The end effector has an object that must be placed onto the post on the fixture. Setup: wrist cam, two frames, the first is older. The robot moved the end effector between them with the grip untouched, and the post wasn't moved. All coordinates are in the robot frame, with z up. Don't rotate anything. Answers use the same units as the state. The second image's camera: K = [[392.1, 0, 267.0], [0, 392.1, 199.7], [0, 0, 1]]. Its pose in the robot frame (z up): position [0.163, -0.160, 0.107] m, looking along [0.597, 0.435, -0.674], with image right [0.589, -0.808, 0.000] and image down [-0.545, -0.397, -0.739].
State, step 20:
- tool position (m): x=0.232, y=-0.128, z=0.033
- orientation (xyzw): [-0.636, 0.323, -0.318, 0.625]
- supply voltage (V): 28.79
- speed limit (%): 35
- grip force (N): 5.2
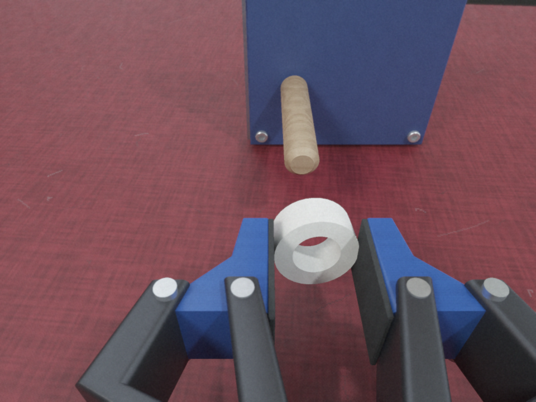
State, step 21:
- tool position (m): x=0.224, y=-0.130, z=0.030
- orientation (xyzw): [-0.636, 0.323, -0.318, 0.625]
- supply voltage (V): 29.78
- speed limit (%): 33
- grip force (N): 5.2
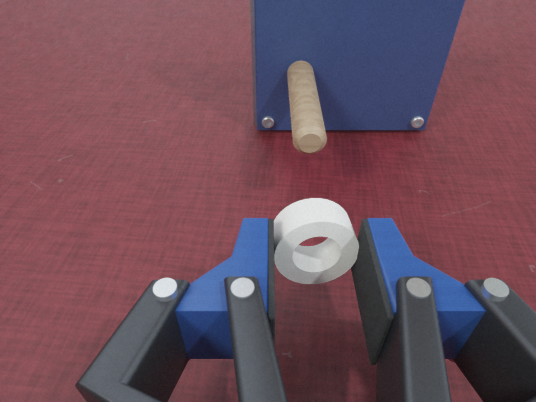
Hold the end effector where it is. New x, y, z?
x=0.224, y=-0.130, z=0.030

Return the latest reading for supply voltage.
29.78 V

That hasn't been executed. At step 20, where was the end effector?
x=0.232, y=-0.128, z=0.033
